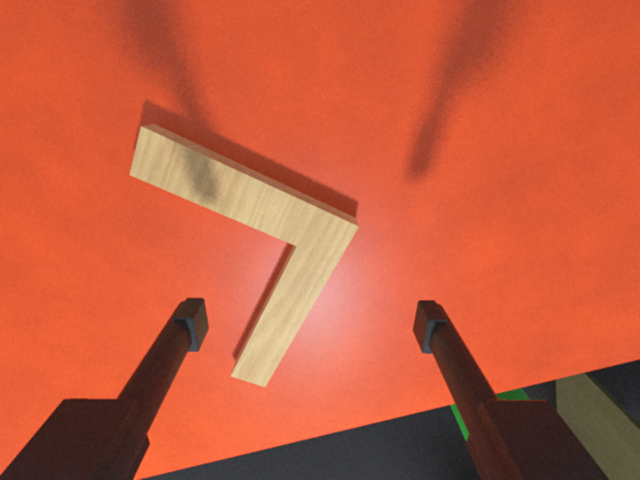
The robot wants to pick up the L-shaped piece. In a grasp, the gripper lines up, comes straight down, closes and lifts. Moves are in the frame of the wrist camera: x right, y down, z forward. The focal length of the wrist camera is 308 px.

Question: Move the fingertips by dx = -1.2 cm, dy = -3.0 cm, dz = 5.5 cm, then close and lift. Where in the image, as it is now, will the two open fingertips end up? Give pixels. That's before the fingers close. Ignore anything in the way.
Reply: (219, 247) and (370, 250)

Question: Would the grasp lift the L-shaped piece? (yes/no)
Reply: yes

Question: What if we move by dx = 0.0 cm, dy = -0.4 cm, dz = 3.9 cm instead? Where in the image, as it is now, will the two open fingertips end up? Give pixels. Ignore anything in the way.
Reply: (230, 292) and (395, 293)

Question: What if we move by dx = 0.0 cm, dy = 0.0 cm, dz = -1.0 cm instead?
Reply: (199, 318) and (421, 321)

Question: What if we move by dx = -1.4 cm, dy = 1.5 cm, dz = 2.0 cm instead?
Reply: (194, 332) and (377, 333)

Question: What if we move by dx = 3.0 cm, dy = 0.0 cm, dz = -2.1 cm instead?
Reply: (261, 325) and (501, 327)
